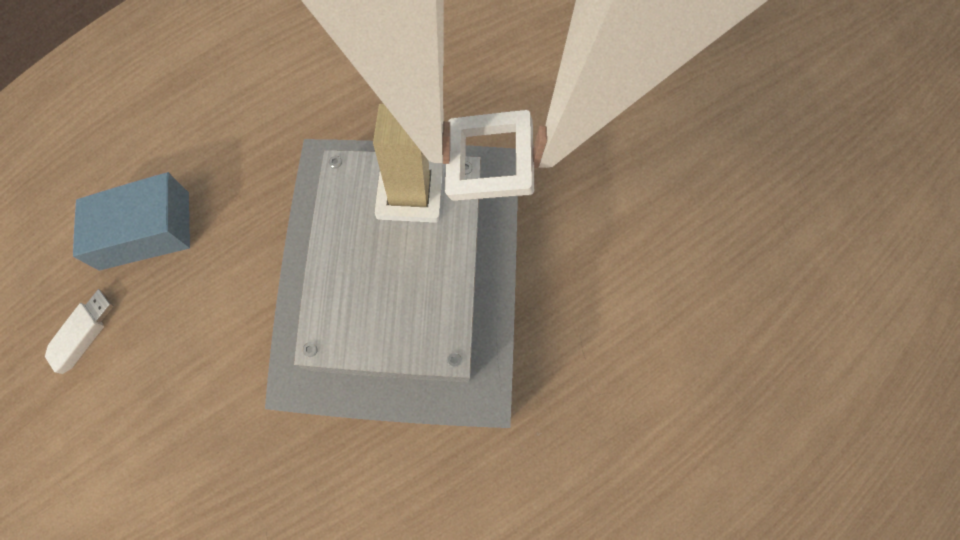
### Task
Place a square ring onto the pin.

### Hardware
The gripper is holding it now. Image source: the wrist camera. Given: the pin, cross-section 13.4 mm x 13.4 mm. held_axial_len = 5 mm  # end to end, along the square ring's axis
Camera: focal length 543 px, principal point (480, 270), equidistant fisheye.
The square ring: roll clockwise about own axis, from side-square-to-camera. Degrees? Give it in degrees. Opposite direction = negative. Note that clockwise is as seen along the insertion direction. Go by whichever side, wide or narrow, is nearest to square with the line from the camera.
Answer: 27
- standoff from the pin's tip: 4.0 mm
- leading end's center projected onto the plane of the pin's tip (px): (490, 165)
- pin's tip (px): (399, 123)
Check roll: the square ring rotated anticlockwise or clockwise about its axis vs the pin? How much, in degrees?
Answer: anticlockwise, 1°
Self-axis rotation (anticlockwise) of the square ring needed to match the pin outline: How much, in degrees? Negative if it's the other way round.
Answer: -1
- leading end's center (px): (492, 158)
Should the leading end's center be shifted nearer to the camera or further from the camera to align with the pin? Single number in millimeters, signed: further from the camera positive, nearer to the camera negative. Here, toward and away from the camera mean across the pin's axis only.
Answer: 14.1
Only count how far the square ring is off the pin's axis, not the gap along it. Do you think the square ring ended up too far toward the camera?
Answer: Yes
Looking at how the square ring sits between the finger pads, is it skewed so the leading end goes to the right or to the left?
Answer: right
